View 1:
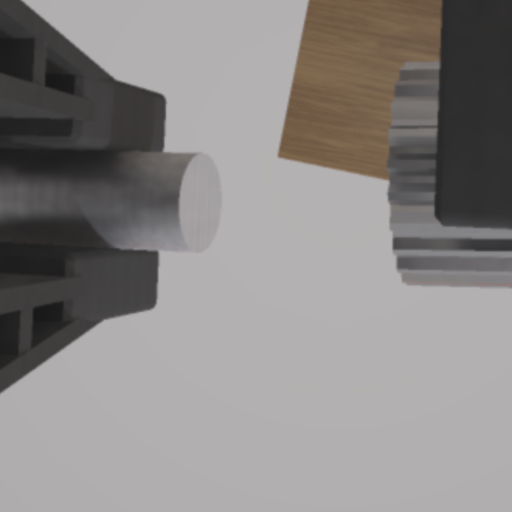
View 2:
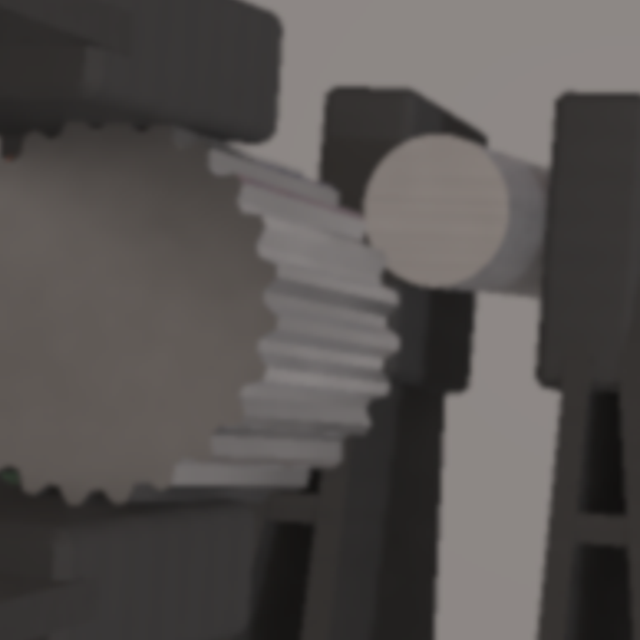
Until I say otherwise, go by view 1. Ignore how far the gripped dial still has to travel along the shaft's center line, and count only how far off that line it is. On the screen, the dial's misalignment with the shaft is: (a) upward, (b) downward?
(a) upward
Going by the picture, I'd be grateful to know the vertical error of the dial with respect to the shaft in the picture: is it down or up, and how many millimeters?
Up, 2.8 mm
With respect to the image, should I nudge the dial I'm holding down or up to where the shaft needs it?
down
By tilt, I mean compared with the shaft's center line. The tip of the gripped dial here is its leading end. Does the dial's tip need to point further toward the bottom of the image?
No
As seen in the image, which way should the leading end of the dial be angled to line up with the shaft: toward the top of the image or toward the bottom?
top
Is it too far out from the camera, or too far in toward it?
Too far in toward the camera, 7.0 mm.
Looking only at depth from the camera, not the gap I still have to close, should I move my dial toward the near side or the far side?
Toward the far side.
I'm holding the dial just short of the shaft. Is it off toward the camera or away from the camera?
It's off toward the camera.
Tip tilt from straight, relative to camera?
3° toward the camera.
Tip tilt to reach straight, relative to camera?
3° away from the camera.
